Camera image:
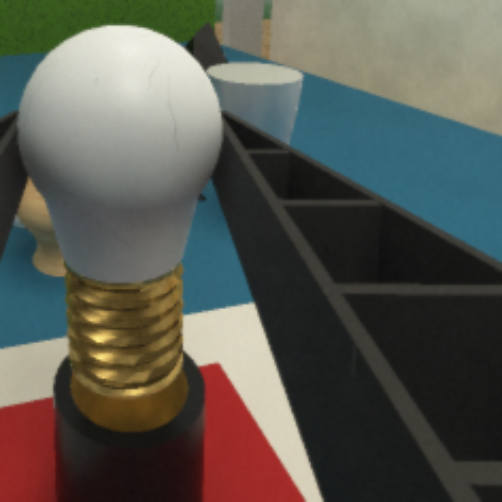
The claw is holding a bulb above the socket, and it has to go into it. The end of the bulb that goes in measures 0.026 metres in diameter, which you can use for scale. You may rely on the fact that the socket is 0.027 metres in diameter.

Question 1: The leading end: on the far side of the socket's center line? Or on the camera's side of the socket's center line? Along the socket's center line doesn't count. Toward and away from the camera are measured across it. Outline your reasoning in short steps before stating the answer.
Leading end at (126, 357), socket at (129, 382)
Gap along the axis ≈ 9.4 mm
Pushed straight in, it lands at (126, 395)
Its miss has a component of 12.8 px towards the camera
Scale that way ≈ 3.39 px/mm
Offset = 12.8 / 3.39 = 3.8 mm
Answer: Camera's side

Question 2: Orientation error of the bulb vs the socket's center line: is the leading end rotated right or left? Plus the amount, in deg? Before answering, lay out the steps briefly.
Leading end at (126, 357)
50 mm back along its center line: (119, 141)
If it were straight, that would be at (125, 142)
The difference has a component of 5.9 px left
At about 4.78 px/mm, that's 5.9 / 4.78 = 1.2 mm
Its back end leans asin(1.2 / 50) = 1° that way, so its leading end points right
Answer: Right, 1°

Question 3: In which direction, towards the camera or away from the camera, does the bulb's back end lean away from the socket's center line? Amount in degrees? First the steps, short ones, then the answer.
If it were straight, the bulb would be seen about 51° from end-on
It's seen about 52° from end-on
Its back end leans 52 - 51 = 1° away from the camera, so its leading end points towards the camera
Answer: Away, 1°
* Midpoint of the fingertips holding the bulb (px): (119, 142)
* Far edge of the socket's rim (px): (128, 342)
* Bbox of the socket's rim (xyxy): [70, 342, 187, 431]
